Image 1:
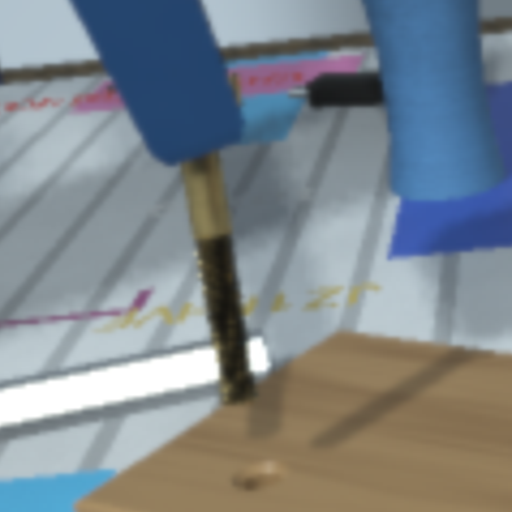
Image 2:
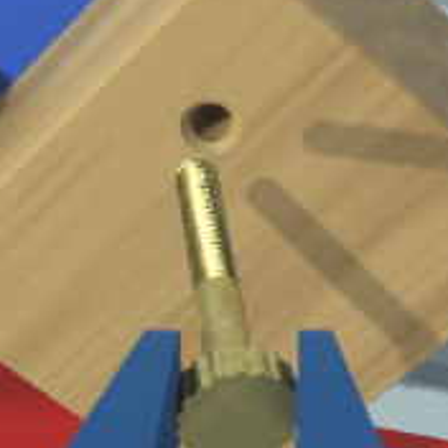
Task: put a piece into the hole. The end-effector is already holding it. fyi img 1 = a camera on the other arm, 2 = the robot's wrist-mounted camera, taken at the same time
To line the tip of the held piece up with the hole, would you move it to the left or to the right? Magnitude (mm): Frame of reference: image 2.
Right, 1 mm
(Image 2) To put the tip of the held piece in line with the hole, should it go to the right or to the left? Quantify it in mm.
Right, 1 mm
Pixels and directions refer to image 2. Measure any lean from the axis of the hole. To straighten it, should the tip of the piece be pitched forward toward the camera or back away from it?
The tip should be pitched back away from the camera.
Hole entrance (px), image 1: (260, 475)
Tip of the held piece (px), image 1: (239, 400)
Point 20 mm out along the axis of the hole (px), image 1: (219, 301)
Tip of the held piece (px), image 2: (196, 175)
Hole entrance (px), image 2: (211, 128)
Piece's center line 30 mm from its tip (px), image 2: (236, 399)
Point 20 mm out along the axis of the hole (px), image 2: (198, 242)
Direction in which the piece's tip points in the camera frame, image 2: [-0.17, -0.53, 0.83]
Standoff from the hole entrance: 9 mm
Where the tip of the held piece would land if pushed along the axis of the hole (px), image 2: (202, 125)
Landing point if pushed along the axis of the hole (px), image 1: (258, 479)
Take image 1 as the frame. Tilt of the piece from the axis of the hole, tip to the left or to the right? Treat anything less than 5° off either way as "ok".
ok
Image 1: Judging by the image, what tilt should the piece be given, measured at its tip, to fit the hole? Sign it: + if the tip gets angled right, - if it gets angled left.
3.8°
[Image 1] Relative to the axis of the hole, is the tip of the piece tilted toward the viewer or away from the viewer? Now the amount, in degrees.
Toward, 9.5°
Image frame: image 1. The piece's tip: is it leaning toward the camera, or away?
toward
